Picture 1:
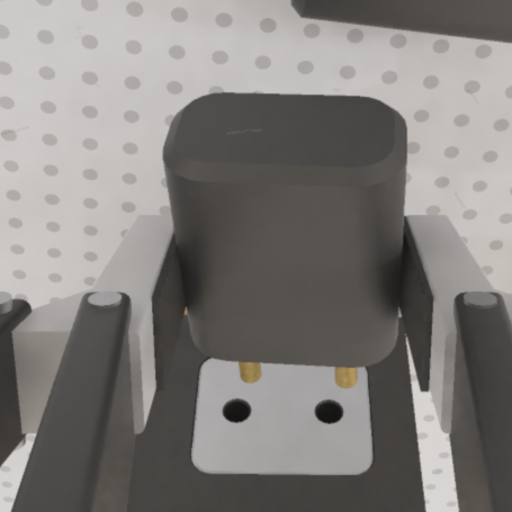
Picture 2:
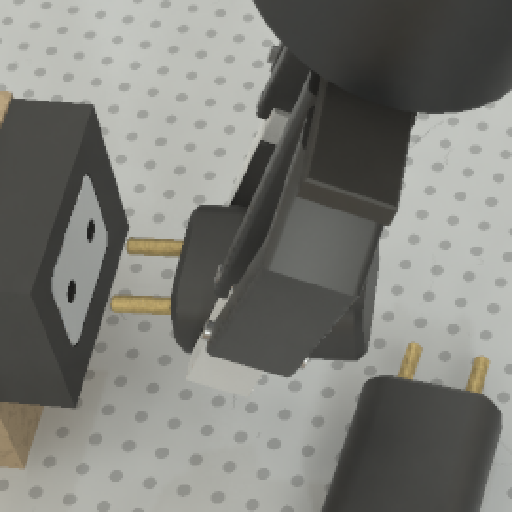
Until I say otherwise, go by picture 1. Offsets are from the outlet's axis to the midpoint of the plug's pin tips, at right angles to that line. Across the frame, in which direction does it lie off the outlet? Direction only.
right
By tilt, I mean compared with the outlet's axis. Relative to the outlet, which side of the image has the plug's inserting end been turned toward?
Right
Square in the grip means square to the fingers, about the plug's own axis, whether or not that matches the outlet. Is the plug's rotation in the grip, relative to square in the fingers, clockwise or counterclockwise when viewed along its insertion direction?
Clockwise
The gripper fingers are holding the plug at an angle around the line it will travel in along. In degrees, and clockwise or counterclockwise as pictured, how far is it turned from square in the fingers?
5 degrees, clockwise
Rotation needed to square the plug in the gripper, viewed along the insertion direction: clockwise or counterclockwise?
Counterclockwise
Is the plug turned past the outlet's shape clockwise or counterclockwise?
clockwise
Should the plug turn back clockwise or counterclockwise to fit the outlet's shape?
counterclockwise
